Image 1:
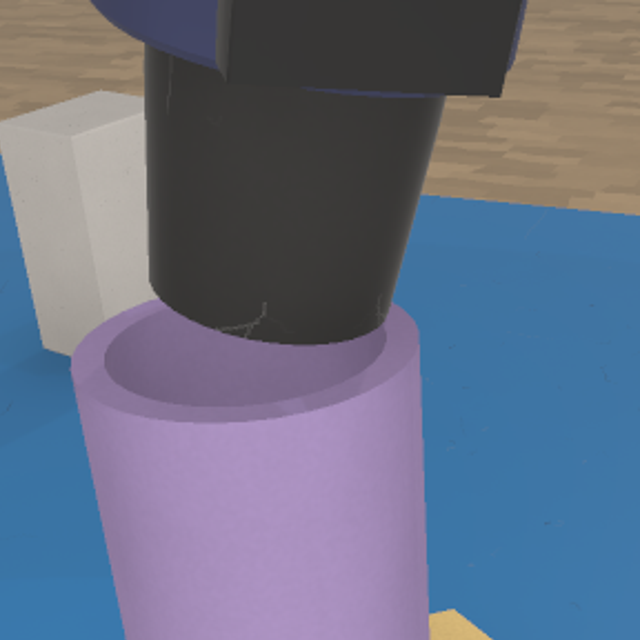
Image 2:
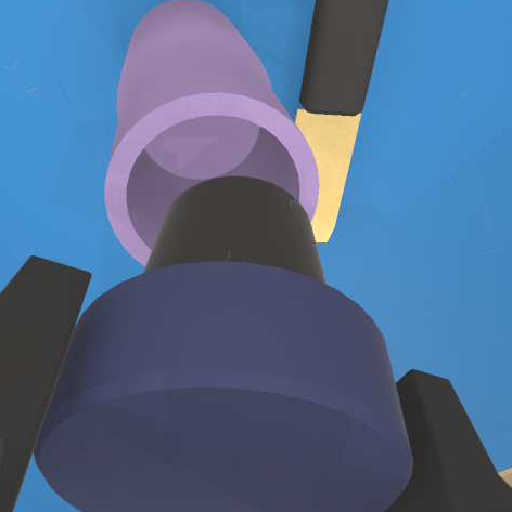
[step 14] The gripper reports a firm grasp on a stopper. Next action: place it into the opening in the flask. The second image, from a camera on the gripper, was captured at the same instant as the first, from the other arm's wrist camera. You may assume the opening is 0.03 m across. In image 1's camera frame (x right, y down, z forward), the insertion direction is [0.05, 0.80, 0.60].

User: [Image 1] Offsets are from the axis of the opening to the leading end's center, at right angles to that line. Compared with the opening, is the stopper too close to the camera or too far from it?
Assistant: Too far

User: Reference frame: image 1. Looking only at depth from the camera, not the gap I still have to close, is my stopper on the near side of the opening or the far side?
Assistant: It's on the far side.

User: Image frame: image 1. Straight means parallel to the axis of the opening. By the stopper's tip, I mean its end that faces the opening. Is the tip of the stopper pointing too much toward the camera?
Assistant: No

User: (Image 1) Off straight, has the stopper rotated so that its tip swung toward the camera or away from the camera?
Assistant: Away from the camera

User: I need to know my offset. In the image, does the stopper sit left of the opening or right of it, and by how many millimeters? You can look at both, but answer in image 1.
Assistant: Right of it, 3 mm

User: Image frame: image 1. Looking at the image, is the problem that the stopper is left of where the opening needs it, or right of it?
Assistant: It's right of it.
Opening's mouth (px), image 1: (245, 344)
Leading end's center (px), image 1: (270, 288)
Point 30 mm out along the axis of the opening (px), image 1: (209, 37)
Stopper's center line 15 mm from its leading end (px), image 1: (287, 148)
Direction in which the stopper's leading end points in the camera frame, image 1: [-0.17, 0.76, 0.63]
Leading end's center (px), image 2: (237, 239)
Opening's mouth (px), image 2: (215, 200)
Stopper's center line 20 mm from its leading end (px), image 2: (231, 329)
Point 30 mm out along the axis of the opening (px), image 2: (238, 314)
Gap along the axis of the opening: 4 mm
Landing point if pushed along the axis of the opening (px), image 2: (234, 228)
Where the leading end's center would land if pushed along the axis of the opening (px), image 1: (273, 319)

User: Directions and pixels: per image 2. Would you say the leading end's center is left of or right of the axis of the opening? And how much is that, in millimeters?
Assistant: 2 mm right
